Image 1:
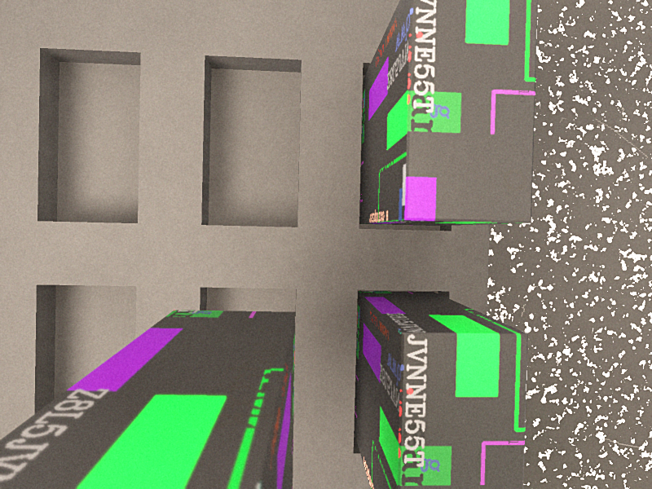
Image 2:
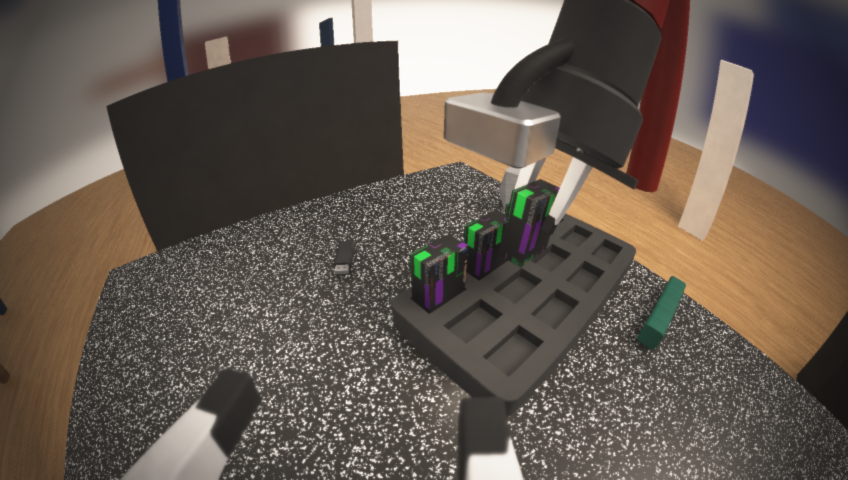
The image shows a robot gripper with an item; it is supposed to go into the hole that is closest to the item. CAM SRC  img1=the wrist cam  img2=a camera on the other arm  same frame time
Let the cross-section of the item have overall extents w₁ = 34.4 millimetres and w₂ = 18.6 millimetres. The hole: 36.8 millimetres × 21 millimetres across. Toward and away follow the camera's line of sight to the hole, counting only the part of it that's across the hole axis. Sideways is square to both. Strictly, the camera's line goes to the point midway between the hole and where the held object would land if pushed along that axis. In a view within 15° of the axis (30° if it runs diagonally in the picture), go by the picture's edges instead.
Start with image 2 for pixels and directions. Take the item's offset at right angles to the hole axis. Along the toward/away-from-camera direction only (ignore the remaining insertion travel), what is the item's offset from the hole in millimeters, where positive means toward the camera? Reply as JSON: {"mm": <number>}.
{"mm": 1.0}
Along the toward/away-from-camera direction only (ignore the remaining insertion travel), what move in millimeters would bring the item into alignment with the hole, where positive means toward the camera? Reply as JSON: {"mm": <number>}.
{"mm": -1.0}
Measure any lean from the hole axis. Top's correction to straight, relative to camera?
2° toward the camera.
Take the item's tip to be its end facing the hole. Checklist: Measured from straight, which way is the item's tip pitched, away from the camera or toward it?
The tip is pitched 2° toward the camera.
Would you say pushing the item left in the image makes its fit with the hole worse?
Yes
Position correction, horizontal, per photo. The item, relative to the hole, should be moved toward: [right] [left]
Right
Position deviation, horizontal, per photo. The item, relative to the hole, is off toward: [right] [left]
Left
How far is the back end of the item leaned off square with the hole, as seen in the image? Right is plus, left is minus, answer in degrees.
4°
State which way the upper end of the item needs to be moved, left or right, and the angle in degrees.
Left, 4 degrees
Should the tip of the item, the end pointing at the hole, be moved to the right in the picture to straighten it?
Yes
